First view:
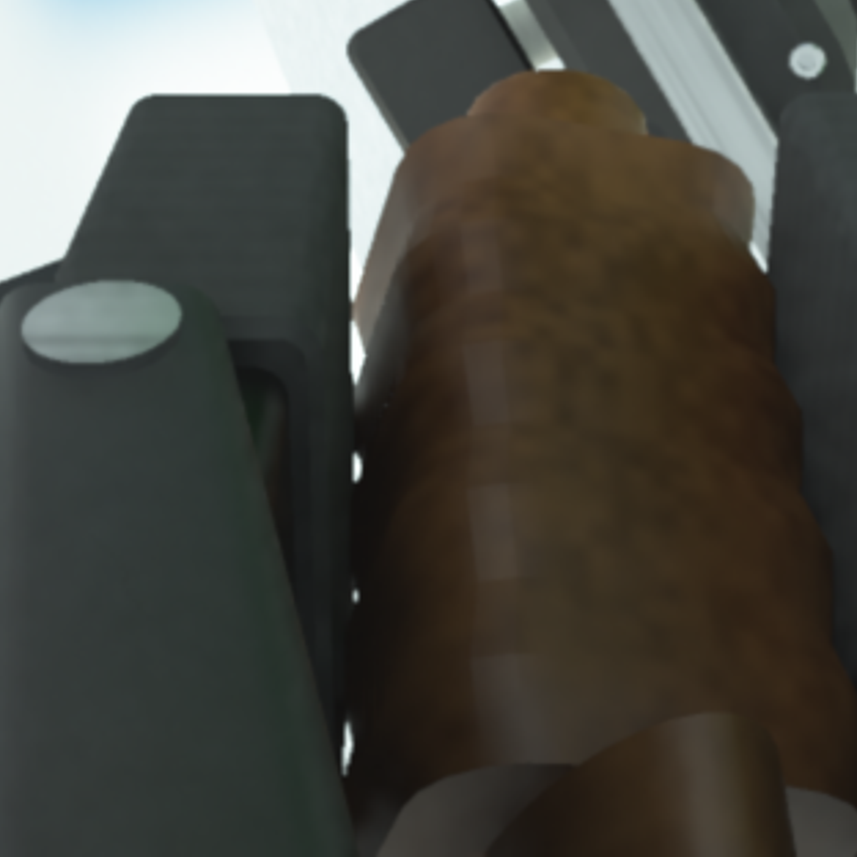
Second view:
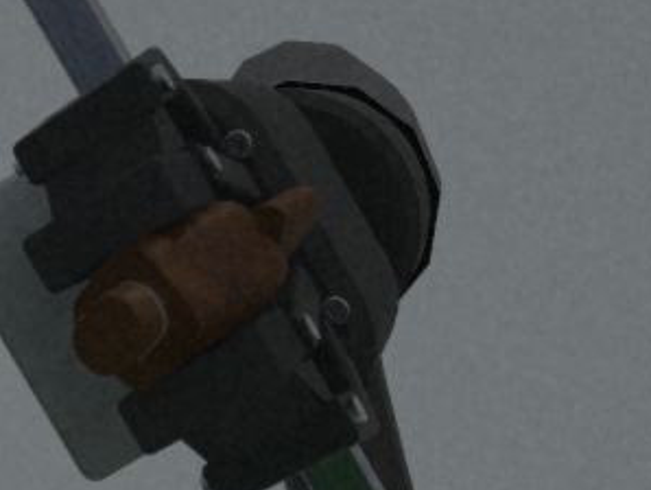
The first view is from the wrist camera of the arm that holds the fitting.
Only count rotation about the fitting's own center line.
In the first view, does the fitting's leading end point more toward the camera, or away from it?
away
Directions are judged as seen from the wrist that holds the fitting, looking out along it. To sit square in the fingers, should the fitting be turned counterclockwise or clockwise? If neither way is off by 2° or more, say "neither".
counterclockwise
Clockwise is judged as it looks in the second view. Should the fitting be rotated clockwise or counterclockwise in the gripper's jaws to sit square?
clockwise
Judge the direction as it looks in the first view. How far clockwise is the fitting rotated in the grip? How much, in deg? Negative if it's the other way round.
13.4
